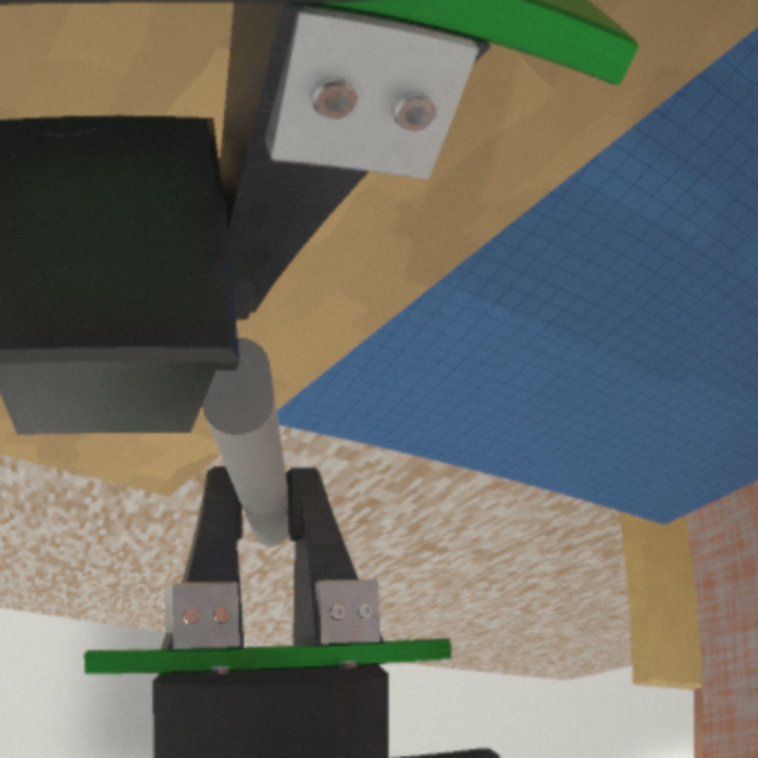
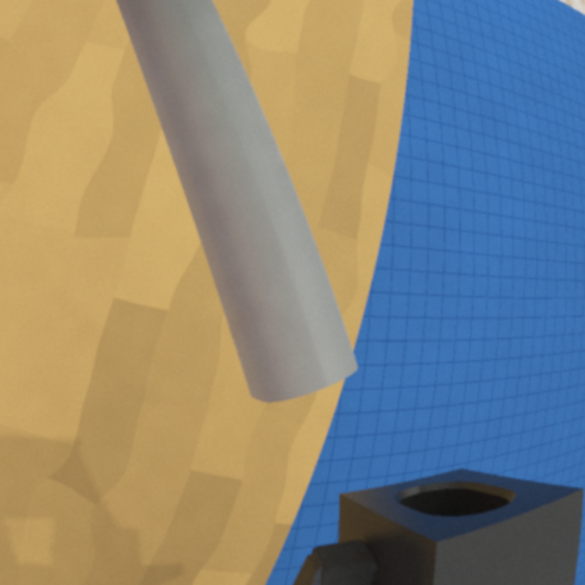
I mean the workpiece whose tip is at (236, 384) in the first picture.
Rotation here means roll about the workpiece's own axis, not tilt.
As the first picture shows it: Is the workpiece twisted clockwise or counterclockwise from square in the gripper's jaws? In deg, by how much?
0 degrees
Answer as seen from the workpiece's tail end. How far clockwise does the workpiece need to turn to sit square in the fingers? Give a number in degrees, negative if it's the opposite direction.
0
